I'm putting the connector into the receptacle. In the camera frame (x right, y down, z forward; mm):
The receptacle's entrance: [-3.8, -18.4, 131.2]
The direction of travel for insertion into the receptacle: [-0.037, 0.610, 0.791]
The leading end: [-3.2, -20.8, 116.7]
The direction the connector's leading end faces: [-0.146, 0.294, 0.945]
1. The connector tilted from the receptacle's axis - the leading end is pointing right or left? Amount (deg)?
6.3 degrees left

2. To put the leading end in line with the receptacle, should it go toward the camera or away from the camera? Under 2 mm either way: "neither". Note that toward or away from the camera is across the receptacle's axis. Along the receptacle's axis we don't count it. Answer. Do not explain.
away

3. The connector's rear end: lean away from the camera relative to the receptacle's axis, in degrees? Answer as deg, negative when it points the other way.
-20.3
